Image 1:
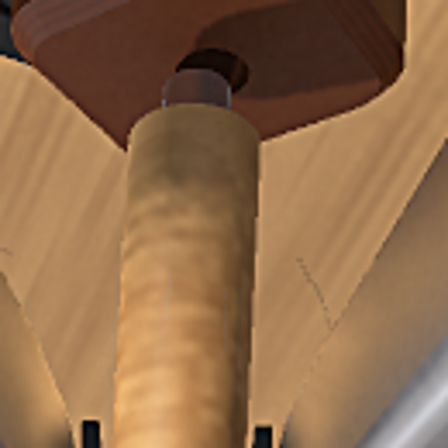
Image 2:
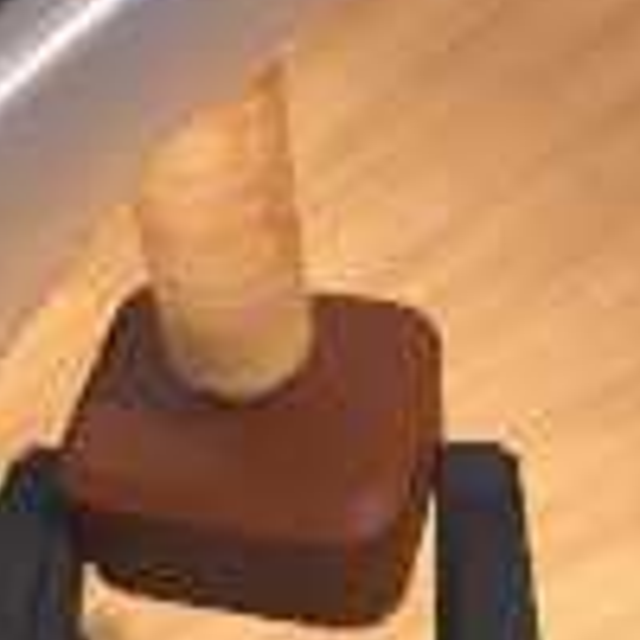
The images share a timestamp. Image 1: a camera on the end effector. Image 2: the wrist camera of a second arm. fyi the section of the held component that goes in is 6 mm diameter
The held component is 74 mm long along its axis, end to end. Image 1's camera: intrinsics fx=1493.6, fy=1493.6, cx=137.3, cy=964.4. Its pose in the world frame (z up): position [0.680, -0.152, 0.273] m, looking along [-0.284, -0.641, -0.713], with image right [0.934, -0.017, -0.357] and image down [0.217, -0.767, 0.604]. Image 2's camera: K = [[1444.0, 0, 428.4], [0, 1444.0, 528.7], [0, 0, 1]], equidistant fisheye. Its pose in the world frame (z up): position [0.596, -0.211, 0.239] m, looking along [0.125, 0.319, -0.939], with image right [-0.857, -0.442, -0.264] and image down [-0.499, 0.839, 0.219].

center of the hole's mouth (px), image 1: (212, 73)
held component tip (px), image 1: (197, 89)
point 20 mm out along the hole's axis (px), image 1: (202, 291)
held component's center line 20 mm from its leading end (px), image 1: (186, 308)
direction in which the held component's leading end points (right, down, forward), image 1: [0.05, -1.00, 0.06]
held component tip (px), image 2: (246, 377)
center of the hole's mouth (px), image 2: (244, 380)
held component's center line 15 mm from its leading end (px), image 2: (223, 249)
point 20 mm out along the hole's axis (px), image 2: (212, 207)
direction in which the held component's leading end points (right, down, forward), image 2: [0.02, 0.55, 0.83]
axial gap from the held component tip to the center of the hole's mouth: 2 mm
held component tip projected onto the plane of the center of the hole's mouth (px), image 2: (249, 392)
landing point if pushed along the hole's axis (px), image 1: (198, 69)
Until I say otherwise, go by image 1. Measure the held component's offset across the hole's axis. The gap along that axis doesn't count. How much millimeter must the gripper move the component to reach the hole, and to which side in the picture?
1 mm to the right
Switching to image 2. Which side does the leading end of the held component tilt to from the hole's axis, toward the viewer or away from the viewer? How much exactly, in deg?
0.1 degrees away
